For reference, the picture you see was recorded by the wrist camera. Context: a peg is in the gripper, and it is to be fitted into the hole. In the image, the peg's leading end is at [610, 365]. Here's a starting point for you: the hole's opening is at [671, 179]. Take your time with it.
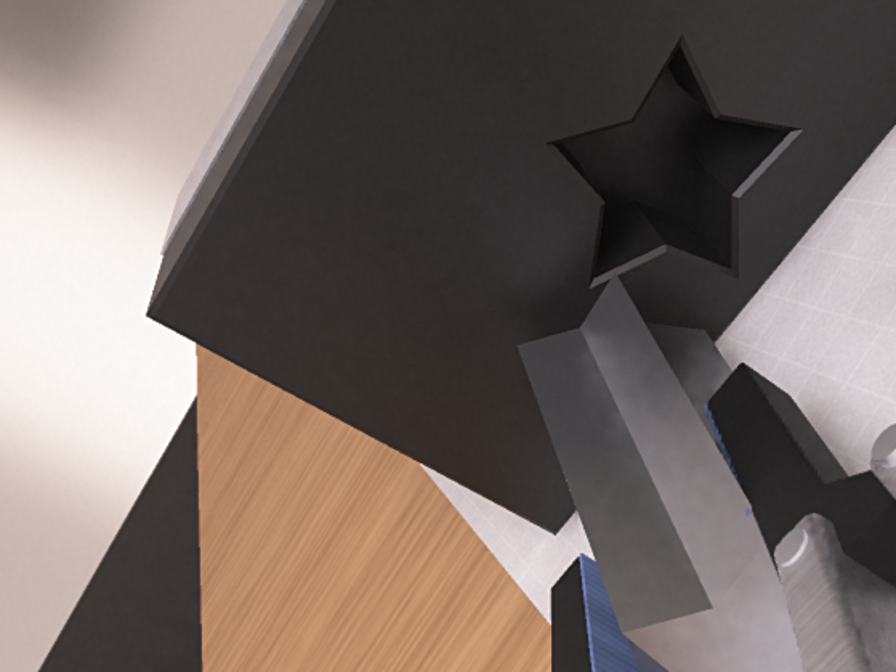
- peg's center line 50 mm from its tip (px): [685, 518]
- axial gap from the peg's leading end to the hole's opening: 11 mm
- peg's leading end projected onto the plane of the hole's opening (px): [598, 341]
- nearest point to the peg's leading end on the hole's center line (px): [687, 198]
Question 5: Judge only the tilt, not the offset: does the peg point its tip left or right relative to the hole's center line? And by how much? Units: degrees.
left, 1.1 degrees
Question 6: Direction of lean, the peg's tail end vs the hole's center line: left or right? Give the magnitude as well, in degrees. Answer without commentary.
right, 1.1 degrees
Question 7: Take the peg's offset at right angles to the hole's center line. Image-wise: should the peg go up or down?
Up
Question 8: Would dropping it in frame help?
No
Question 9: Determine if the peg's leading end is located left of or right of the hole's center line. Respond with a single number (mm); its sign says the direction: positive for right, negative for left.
-12
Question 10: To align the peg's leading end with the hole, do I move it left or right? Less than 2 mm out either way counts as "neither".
right
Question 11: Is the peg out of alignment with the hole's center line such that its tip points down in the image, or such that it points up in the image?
up
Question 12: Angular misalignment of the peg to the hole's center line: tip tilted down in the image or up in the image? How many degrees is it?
up, 2.0 degrees
